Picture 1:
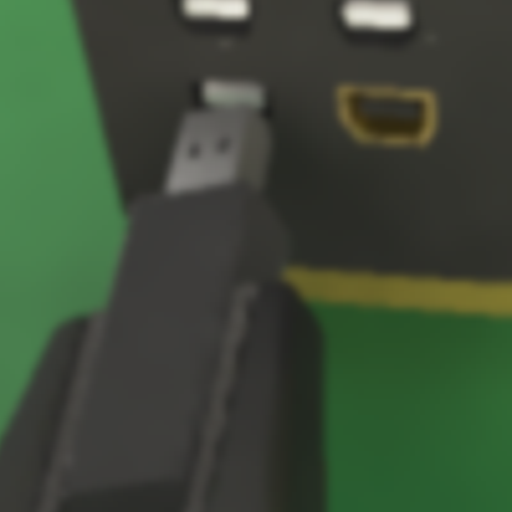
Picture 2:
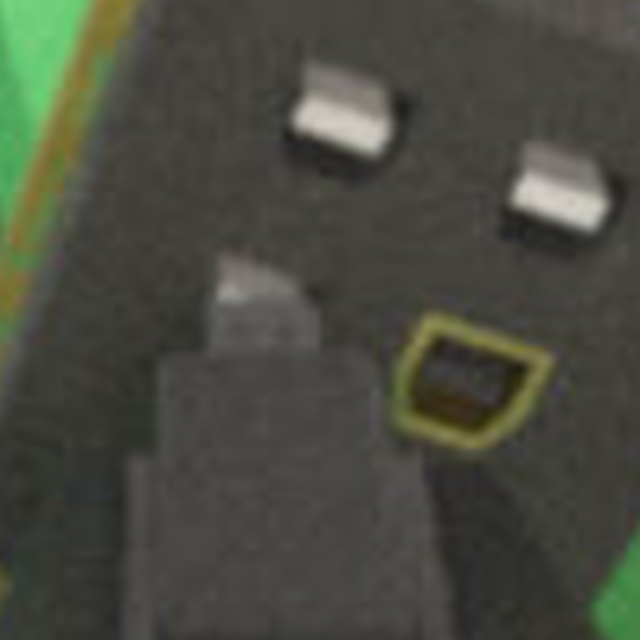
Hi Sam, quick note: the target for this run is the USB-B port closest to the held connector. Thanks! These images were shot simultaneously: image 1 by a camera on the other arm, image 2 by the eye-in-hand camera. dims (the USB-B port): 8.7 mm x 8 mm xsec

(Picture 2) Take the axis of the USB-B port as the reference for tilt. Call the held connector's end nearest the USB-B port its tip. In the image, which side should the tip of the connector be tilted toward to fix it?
Right
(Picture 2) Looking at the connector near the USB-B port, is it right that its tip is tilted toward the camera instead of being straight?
No
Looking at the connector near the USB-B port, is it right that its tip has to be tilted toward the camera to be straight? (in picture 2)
Yes
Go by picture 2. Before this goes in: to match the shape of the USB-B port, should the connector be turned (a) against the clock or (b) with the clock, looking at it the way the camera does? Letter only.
b
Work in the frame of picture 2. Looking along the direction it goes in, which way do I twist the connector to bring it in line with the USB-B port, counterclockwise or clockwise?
Twist it 21.2° clockwise.
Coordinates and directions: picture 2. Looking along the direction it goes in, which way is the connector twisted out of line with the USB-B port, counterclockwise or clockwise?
It's twisted 21.2° counterclockwise out of line.
